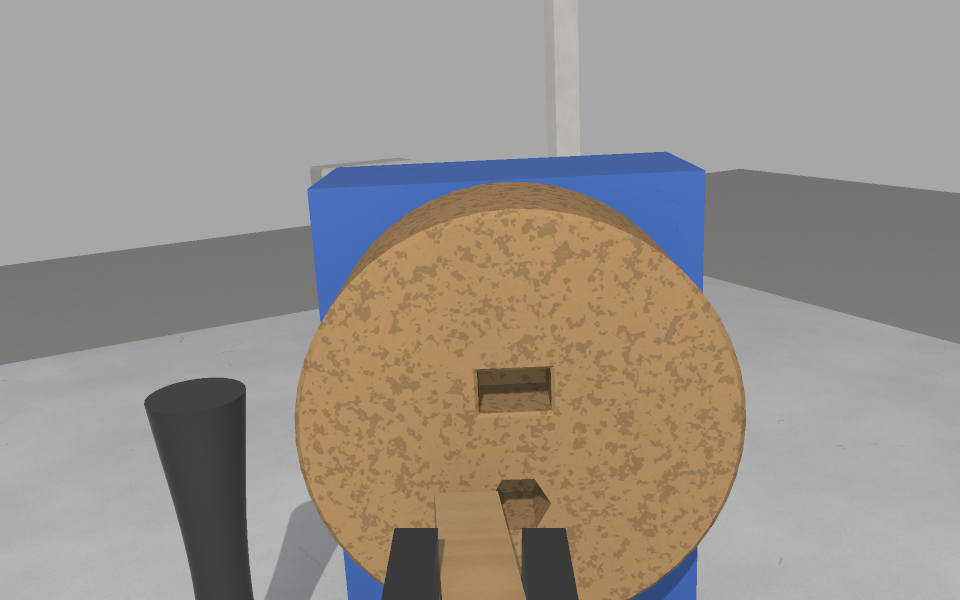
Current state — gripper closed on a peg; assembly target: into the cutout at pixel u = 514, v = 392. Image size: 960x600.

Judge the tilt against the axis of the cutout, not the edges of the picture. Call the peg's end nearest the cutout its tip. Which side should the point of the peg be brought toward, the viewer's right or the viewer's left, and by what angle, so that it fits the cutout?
The viewer's right, 5°

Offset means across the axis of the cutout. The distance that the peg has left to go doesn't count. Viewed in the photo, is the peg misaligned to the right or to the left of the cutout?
Left

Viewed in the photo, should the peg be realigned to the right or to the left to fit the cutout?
Right

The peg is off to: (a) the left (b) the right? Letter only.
a

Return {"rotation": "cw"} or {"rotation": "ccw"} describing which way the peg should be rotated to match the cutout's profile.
{"rotation": "ccw"}

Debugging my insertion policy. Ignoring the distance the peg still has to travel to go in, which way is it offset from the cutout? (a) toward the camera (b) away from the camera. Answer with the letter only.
b

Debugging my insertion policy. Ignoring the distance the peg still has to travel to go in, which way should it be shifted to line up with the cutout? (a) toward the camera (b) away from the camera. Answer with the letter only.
a

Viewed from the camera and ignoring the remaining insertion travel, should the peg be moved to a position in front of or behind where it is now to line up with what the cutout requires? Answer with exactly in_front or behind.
in_front

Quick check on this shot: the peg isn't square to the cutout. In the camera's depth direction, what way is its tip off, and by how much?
Away from the camera, 6°

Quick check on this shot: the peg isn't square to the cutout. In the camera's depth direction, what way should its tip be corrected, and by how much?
Toward the camera, 6°
